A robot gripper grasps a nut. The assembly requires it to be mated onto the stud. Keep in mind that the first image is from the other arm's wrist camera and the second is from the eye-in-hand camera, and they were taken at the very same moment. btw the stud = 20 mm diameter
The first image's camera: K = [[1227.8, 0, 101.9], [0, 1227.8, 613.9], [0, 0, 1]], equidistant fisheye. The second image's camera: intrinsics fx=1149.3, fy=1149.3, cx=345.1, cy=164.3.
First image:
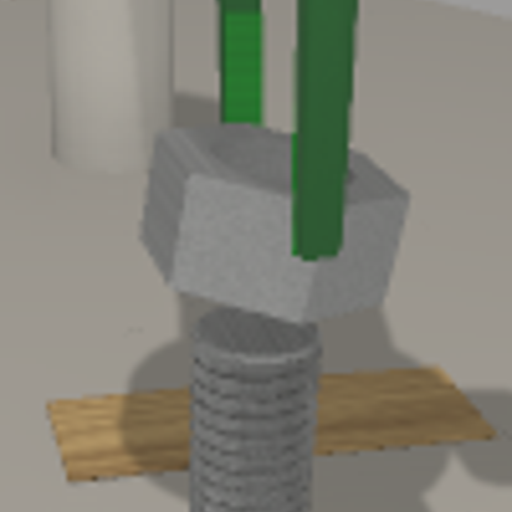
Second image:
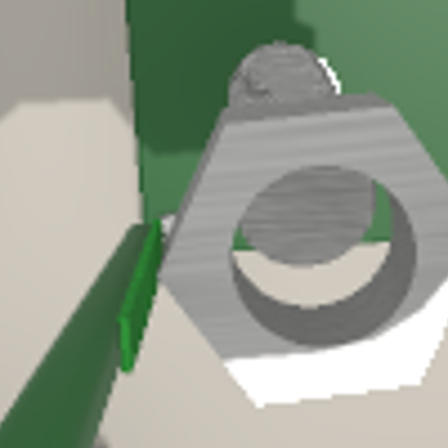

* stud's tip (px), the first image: (257, 328)
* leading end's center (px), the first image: (259, 270)
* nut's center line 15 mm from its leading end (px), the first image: (279, 174)
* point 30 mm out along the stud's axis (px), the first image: (264, 135)
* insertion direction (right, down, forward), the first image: [0.02, 0.78, 0.63]
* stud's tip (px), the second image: (305, 201)
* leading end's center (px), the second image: (311, 226)
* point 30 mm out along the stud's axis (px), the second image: (325, 293)
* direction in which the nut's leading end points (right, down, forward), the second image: [-0.12, -0.15, 0.98]
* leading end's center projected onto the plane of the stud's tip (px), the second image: (305, 201)
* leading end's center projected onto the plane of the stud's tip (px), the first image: (257, 328)
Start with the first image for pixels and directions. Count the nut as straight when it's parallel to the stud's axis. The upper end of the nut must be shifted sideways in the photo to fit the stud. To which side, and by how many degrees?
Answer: Left, 9°
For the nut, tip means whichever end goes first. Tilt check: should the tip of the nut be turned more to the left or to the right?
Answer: right
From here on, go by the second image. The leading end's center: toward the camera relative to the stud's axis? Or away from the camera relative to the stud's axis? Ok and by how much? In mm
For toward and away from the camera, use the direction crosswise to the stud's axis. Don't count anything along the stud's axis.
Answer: 0 mm
